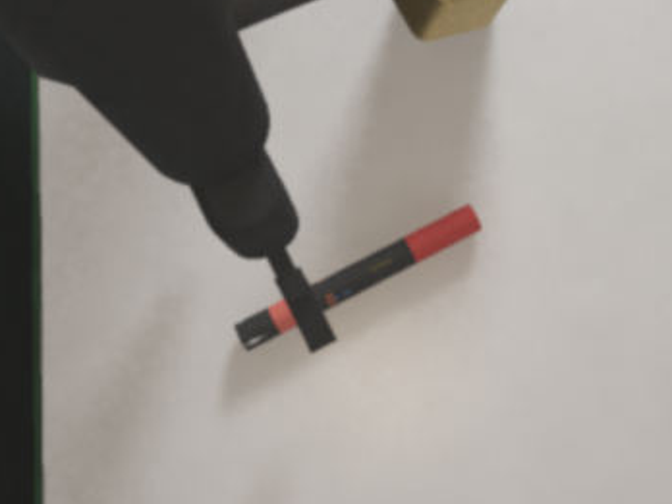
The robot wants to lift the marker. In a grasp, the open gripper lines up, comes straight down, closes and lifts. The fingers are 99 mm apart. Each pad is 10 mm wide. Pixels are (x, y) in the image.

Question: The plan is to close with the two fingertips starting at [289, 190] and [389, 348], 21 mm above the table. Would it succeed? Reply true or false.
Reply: false
